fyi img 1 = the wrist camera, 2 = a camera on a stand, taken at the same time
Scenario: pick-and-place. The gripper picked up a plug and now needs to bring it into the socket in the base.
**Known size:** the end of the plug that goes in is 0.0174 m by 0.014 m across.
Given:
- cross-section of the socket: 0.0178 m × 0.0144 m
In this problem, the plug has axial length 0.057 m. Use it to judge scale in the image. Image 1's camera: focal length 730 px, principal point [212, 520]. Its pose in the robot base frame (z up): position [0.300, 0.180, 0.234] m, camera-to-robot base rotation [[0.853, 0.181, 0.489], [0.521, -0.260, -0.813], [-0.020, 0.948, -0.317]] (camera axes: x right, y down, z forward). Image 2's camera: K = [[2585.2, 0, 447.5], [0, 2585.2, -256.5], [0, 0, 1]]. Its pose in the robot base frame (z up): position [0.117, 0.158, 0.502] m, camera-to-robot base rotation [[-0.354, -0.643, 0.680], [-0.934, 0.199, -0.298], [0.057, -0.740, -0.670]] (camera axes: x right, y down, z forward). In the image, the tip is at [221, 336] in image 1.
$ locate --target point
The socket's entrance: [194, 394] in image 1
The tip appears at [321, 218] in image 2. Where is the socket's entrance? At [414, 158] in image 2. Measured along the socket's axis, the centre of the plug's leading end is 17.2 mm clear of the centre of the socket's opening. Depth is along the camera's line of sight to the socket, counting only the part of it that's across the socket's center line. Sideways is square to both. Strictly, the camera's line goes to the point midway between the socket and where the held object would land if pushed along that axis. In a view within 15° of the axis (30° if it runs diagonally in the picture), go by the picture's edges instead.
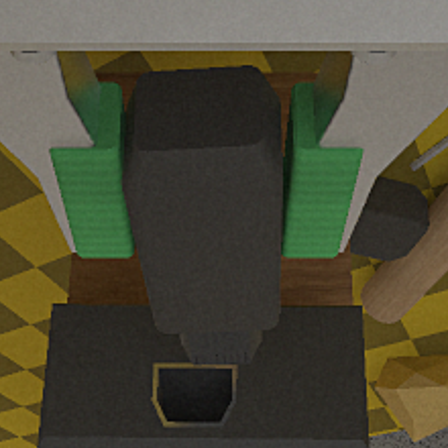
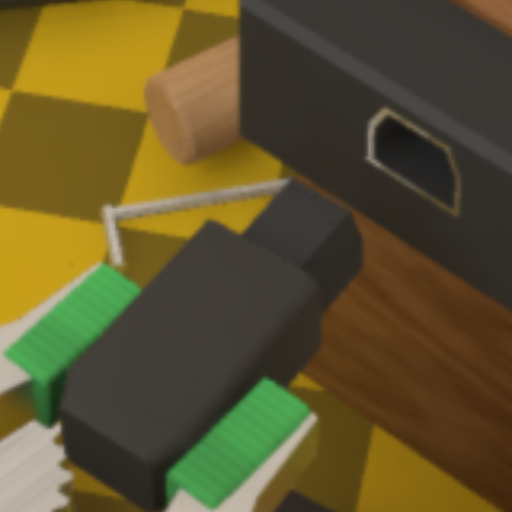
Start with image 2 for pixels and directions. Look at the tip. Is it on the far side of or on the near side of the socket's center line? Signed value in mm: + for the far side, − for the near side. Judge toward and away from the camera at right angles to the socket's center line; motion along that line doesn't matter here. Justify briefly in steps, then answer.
Image 2: tip at [321, 218], socket at [414, 158]
Image 1: tip at [221, 336], socket at [194, 394]
Let g be the gap along the axis, d the offset away from image 2's camera, and s the offset to the right in image 2
s ≈ -3.9 mm
In image 2 it looks 18.4 mm out along the axis: 0.85 g + 0.52 d = 18.4
In image 1 it looks 6.9 mm across the axis (right is positive): 0.51 d - 0.86 s = 6.9
Solving: g = 17.4 mm, d = 7.0 mm
So: +7.0
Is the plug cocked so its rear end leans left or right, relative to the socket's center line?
right
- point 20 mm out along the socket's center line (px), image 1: [190, 349]
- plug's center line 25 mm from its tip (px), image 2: [232, 320]
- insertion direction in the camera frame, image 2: [0.60, -0.51, 0.62]
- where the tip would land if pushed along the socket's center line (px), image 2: [383, 157]
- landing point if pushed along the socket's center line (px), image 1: [222, 376]
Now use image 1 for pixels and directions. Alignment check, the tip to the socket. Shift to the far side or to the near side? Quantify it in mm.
4.5 mm to the near side
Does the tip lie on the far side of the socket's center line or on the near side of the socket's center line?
far side
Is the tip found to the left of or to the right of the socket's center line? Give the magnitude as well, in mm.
6.8 mm right
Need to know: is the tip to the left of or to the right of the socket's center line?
right
